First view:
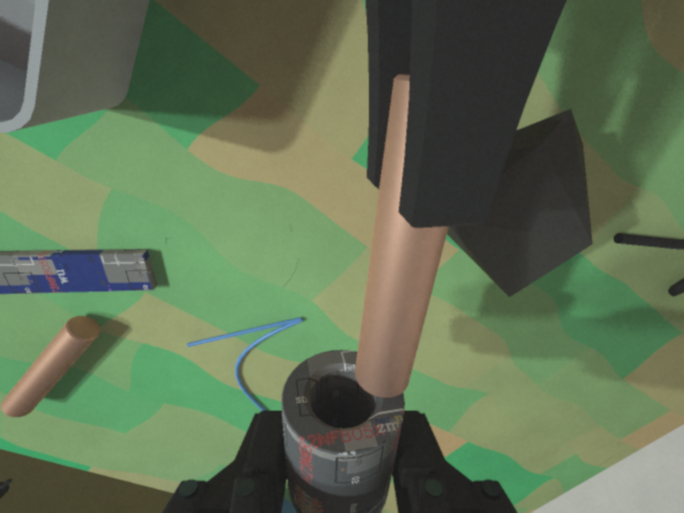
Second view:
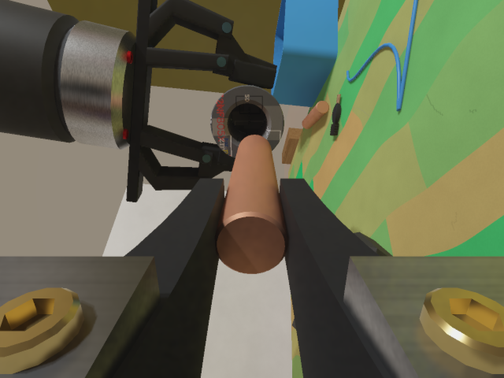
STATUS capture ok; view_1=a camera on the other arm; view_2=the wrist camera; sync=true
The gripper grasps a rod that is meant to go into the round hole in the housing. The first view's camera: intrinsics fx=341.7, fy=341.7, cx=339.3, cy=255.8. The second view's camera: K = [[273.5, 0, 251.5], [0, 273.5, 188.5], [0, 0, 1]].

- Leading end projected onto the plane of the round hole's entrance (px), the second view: [254, 150]

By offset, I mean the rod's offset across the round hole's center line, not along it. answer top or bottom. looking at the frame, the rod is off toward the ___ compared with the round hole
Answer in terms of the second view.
bottom

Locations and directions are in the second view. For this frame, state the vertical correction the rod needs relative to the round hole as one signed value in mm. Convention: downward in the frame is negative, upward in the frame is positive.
+13 mm
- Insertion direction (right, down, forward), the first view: [-0.03, 0.87, 0.49]
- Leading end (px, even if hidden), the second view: [254, 151]
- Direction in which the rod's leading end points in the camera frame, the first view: [-0.07, 0.86, 0.50]
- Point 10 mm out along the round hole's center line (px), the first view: [344, 368]
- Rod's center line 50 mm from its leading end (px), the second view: [253, 191]
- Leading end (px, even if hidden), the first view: [381, 375]

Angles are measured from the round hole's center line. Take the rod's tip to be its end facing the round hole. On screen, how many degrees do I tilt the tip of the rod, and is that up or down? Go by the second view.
2°, down

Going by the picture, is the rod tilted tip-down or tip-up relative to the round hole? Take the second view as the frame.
tip-up
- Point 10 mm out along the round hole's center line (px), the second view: [246, 127]
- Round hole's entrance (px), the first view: [343, 393]

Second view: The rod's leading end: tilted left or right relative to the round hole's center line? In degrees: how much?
Right, 1°
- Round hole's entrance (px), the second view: [247, 124]
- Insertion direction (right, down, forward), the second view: [0.00, -0.36, 0.93]

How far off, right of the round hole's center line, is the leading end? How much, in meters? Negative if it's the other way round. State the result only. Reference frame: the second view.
0.004

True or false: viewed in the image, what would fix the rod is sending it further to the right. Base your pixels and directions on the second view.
False
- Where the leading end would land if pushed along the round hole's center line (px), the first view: [381, 377]
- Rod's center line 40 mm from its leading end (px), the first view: [403, 262]
